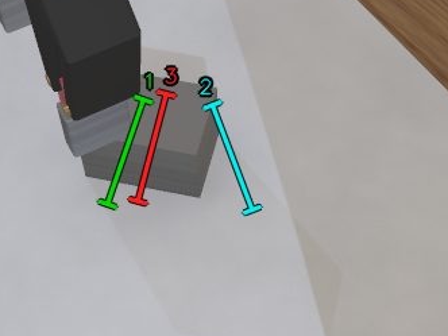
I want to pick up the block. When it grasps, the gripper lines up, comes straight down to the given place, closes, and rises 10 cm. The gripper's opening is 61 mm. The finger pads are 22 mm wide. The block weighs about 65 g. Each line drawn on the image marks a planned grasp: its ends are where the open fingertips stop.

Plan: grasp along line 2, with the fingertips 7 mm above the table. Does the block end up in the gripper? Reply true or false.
false
